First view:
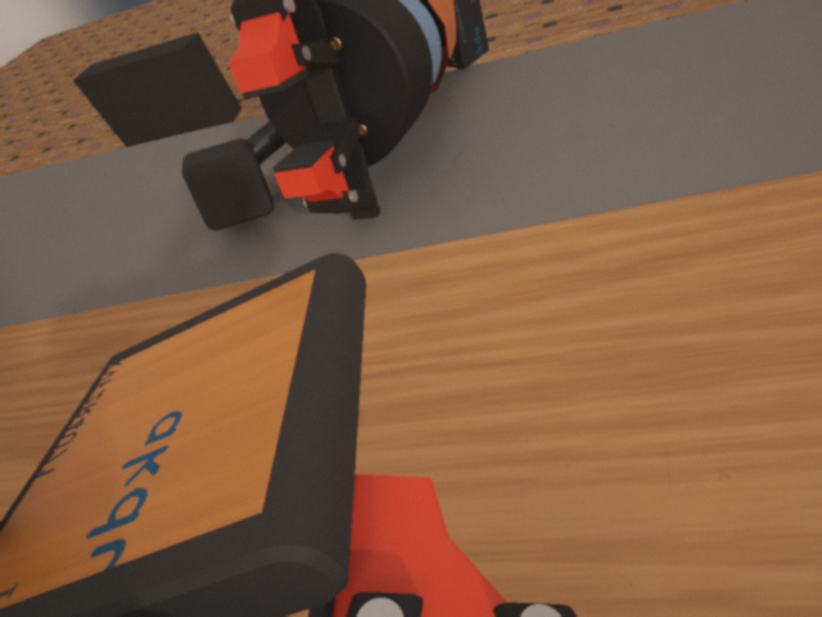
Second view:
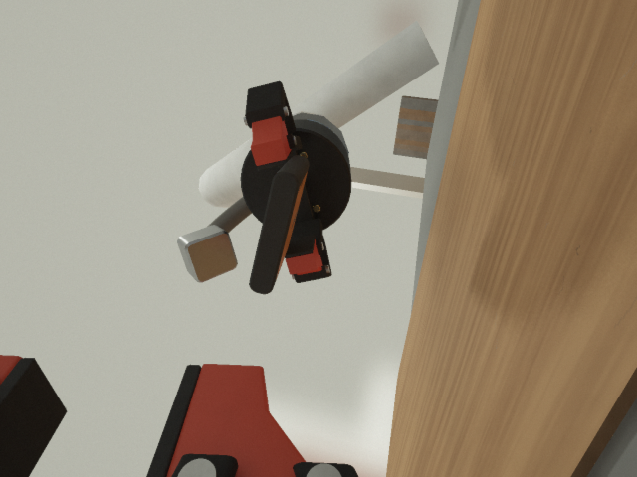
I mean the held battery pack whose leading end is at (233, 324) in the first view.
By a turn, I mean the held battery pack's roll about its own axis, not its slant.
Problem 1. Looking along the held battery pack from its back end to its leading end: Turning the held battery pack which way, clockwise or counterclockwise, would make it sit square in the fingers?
clockwise
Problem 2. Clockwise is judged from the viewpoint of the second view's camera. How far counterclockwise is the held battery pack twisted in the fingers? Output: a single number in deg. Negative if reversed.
-28
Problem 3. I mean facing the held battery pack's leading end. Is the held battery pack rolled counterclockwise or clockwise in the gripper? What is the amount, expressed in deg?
clockwise, 28°
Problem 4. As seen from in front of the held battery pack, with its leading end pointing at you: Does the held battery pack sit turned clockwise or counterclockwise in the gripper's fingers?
clockwise
